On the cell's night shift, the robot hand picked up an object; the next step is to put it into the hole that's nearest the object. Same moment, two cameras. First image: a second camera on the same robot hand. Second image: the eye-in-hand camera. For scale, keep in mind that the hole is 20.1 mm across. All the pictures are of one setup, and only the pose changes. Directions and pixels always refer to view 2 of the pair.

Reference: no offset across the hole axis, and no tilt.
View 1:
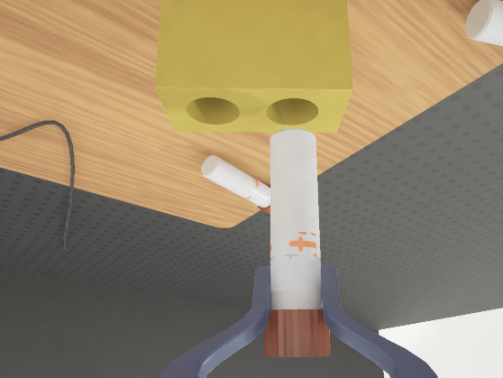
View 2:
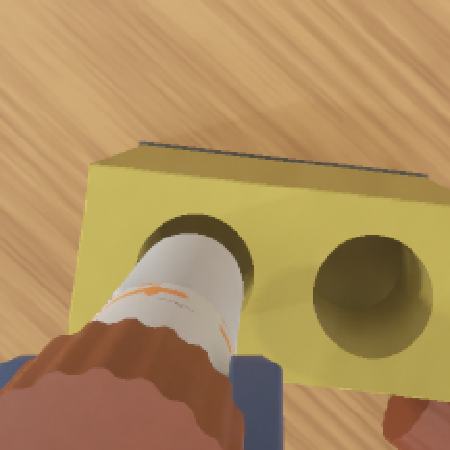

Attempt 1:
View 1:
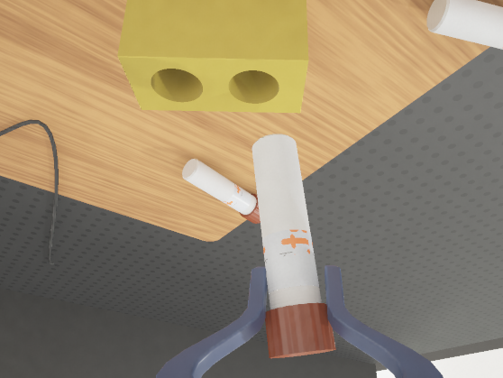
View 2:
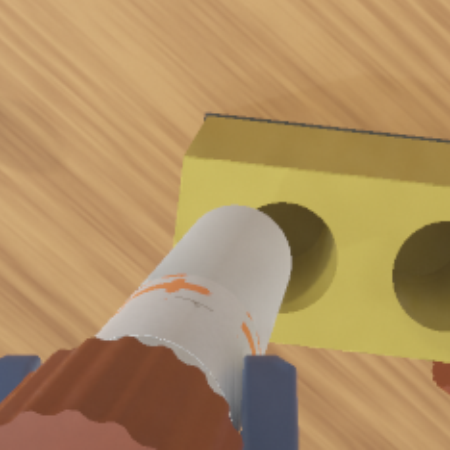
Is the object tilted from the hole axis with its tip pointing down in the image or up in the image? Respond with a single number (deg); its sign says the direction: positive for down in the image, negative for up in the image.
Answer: 0
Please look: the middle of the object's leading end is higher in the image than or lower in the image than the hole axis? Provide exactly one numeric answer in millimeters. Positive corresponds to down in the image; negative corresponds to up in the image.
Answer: -6
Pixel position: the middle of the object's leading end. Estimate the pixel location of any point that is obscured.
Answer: (237, 259)
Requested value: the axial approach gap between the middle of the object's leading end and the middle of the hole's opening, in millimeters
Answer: 23

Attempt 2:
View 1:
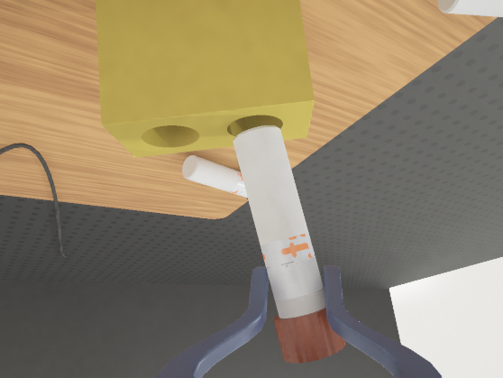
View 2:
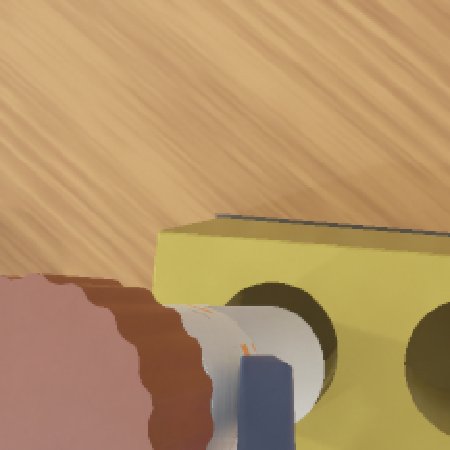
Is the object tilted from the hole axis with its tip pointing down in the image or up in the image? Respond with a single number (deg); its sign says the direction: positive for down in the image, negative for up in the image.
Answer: 7
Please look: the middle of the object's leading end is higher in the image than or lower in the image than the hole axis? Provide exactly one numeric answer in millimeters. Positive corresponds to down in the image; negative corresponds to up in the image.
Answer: 2
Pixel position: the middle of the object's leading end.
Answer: (269, 366)
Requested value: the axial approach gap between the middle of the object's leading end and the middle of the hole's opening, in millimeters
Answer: 3

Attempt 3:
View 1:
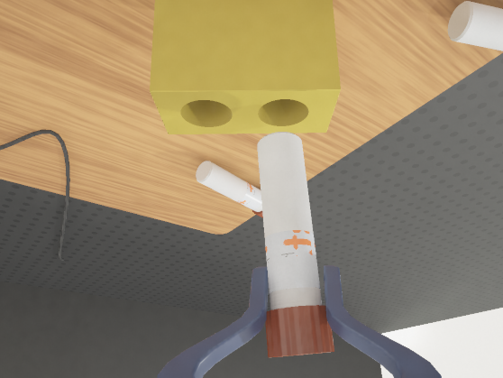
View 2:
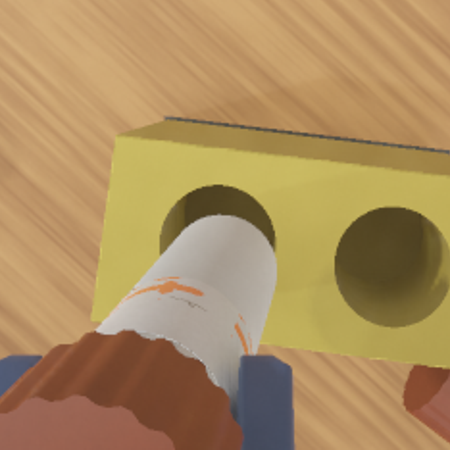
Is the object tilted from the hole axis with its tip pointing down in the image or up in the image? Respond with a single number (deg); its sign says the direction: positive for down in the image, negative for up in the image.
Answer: -2
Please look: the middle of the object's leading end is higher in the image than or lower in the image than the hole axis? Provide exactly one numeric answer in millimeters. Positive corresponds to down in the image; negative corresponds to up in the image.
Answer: 1
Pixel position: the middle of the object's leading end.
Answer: (222, 269)
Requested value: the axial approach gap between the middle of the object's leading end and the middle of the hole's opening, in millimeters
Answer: 13
